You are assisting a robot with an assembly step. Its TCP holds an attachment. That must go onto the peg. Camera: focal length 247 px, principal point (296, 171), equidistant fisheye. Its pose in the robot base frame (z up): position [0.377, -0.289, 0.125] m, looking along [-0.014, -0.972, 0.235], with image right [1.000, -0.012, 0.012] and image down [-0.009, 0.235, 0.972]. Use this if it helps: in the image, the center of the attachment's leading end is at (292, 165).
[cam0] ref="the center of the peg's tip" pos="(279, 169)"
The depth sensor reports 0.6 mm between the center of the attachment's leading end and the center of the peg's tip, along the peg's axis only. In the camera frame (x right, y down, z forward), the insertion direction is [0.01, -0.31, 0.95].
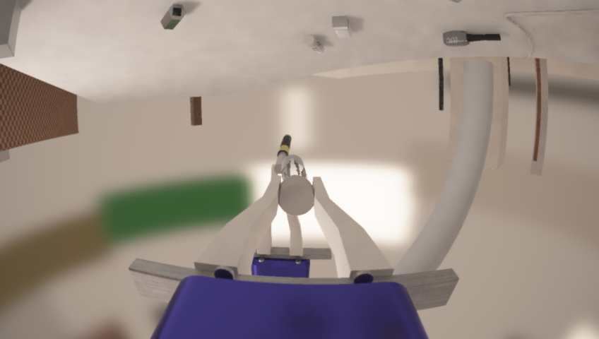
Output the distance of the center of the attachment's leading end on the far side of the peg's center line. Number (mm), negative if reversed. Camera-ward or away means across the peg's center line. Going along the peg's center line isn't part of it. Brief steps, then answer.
Leading end at (292, 165), peg at (279, 169)
Gap along the axis ≈ 0.6 mm
Pushed straight on, it lands at (292, 165)
Its miss has a component of 6.4 px nearer to the camera
Scale that way ≈ 1.29 px/mm
Offset = 6.4 / 1.29 = 5.0 mm
Answer: -5.0

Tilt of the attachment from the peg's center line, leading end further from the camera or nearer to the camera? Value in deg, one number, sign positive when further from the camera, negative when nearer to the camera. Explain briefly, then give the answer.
If it were straight, the attachment would be seen about 17° from end-on
It's seen about 16° from end-on
Its back end leans 17 - 16 = 1° nearer to the camera, so its leading end points further from the camera
Answer: 1

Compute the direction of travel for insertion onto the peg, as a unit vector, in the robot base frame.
[0.00, -1.00, -0.08]

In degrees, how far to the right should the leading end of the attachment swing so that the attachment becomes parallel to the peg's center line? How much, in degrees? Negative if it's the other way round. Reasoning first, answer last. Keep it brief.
Leading end at (292, 165)
50 mm back along its center line: (295, 190)
If it were straight, that would be at (290, 191)
The difference has a component of 5.2 px to the right
At about 1.85 px/mm, that's 5.2 / 1.85 = 2.8 mm
Its back end leans asin(2.8 / 50) = 3° that way, so its leading end points to the left
Answer: 3

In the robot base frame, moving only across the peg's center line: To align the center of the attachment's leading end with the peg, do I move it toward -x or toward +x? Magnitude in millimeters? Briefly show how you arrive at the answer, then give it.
Move to the right ≈ -9.2 mm, along [0.98, -0.02, 0.19]
Move further from the camera ≈ 5.0 mm, along [-0.20, -0.08, 0.98]
x: -9.2 × 0.98 + 5.0 × -0.2 = -10.0 mm
Answer: -x, 10.0 mm

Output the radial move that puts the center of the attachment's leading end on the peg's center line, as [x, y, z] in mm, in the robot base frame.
[-10.0, -0.2, 3.1]

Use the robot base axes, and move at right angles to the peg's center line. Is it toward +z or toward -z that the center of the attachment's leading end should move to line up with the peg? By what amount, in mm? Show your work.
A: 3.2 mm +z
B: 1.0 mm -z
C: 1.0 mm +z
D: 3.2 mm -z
Move to the right ≈ -9.2 mm, along [0.98, -0.02, 0.19]
Move further from the camera ≈ 5.0 mm, along [-0.20, -0.08, 0.98]
z: -9.2 × 0.19 + 5.0 × 0.98 = 3.2 mm
Answer: A

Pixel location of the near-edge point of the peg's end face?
(280, 164)

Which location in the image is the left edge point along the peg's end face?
(274, 168)

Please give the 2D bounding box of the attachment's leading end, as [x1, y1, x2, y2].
[281, 154, 303, 175]

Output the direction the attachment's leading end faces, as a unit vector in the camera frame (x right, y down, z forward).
[-0.05, -0.30, 0.95]
